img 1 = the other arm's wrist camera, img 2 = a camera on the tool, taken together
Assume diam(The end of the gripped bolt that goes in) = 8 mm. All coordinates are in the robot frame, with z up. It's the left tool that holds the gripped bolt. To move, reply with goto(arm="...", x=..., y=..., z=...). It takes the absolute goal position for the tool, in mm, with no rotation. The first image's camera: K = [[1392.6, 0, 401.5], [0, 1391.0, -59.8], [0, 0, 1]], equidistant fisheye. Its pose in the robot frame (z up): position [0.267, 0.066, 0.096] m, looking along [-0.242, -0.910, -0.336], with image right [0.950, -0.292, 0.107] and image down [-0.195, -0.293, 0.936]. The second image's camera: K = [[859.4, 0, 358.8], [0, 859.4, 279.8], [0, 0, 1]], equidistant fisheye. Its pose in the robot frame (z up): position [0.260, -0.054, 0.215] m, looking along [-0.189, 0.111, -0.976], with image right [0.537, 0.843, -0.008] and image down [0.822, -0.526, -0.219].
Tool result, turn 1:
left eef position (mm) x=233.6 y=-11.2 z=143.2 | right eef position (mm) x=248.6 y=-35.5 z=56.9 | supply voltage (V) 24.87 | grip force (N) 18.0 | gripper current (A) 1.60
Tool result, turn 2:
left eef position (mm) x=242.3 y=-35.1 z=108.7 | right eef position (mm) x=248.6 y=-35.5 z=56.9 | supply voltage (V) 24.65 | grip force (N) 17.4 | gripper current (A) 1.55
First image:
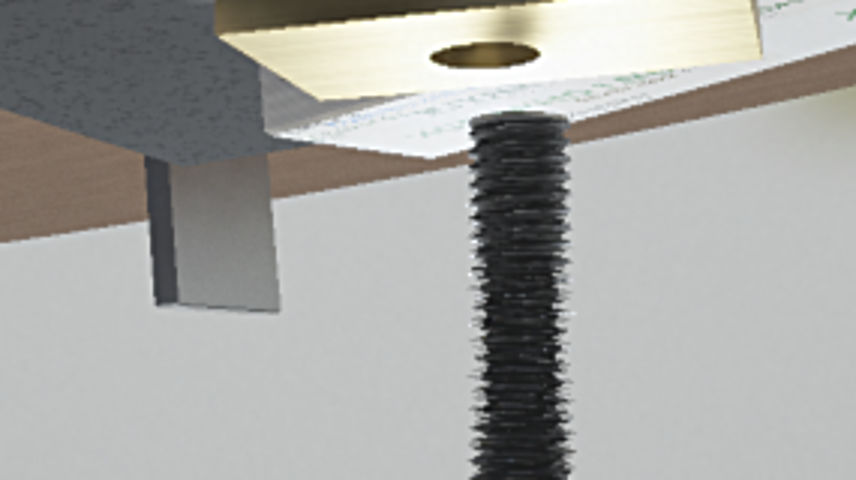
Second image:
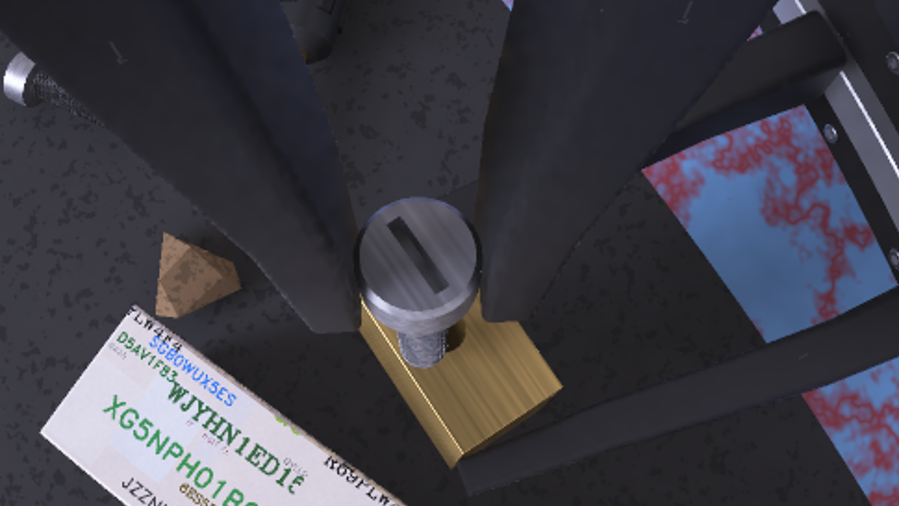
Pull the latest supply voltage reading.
24.65 V
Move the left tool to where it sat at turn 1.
goto(arm="left", x=233.6, y=-11.2, z=143.2)
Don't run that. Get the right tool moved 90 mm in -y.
goto(arm="right", x=248.6, y=-125.5, z=56.9)
